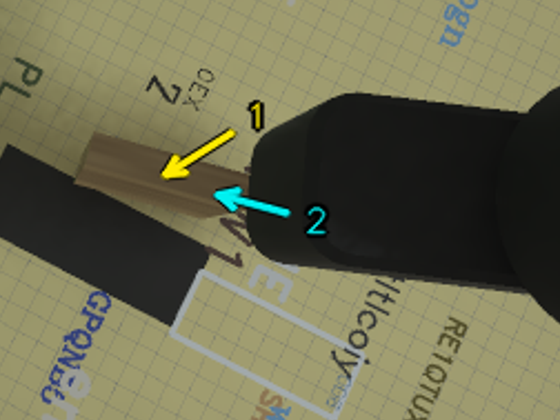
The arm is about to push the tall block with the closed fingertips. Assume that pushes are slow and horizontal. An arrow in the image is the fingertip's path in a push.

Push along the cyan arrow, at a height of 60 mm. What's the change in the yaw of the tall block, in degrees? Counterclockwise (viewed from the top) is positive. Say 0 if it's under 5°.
0
